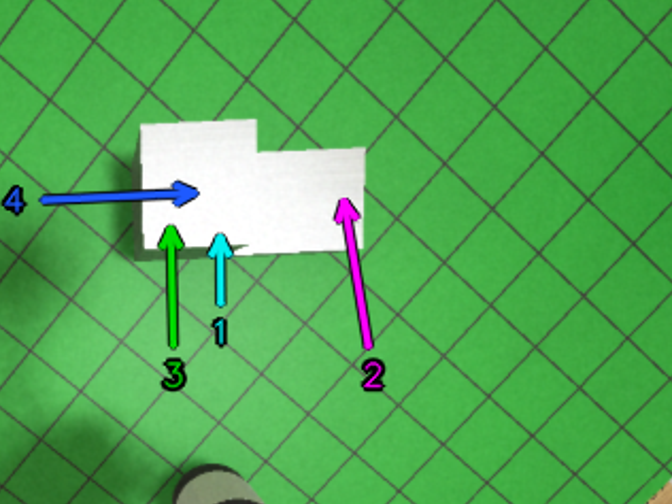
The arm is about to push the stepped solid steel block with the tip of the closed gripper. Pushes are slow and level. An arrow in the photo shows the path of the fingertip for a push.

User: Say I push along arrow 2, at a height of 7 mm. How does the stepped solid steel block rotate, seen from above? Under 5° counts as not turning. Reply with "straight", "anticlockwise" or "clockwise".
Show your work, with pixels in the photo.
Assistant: The push goes from (368, 346) to (344, 201).
In the photo, it goes mostly up.
The center of mass is at (217, 202). Projected to the push's height, it's at (208, 209).
The push's line passes right of the center of mass.
Pushing up, right of the center of mass, turns it counterclockwise.
Answer: anticlockwise
